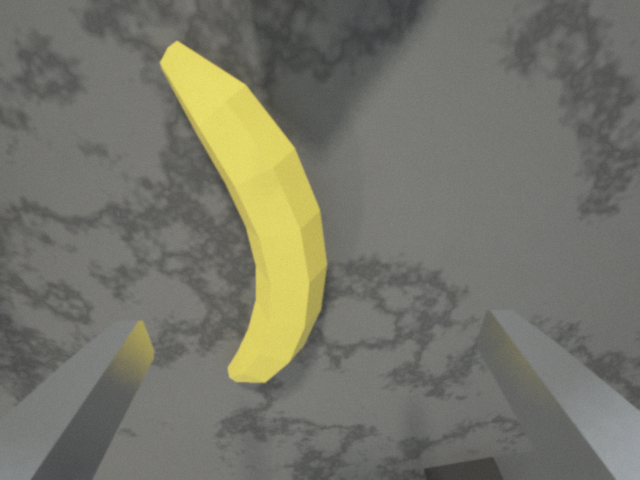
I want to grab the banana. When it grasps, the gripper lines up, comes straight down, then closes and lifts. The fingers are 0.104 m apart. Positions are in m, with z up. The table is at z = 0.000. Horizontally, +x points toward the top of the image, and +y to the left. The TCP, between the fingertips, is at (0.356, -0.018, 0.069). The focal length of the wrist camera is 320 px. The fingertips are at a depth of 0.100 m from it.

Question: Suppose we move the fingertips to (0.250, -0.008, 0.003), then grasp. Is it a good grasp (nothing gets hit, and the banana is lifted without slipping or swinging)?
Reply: No

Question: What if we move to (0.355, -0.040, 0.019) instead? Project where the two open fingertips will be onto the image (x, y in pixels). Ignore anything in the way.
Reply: (248, 253) and (478, 247)

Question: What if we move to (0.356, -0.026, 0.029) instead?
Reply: (210, 263) and (455, 257)

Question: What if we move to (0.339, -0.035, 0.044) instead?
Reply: (230, 319) and (484, 312)

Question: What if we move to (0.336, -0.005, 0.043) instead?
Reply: (157, 325) and (410, 317)

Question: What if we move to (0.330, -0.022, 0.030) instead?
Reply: (211, 312) and (437, 306)

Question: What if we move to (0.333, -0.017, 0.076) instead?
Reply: (155, 402) and (470, 392)
